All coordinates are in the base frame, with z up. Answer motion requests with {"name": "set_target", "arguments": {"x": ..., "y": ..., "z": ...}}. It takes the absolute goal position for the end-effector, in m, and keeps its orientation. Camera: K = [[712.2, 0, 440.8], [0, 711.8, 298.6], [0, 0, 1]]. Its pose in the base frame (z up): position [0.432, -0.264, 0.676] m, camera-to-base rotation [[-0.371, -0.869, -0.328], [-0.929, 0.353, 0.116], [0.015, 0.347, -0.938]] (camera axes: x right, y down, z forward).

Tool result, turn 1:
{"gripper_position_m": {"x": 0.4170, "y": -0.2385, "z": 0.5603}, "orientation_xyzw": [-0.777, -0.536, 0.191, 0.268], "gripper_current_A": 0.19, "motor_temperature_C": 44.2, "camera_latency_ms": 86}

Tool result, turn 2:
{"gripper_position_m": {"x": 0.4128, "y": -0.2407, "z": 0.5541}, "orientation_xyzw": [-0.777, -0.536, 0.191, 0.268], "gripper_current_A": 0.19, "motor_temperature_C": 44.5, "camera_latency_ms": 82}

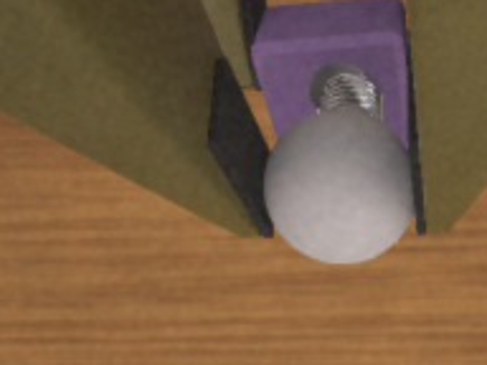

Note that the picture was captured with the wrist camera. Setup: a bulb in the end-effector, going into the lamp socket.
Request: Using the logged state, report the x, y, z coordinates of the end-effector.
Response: {"x": 0.4128, "y": -0.2407, "z": 0.5541}
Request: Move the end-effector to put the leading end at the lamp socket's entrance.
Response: {"name": "set_target", "arguments": {"x": 0.4145, "y": -0.2389, "z": 0.5518}}
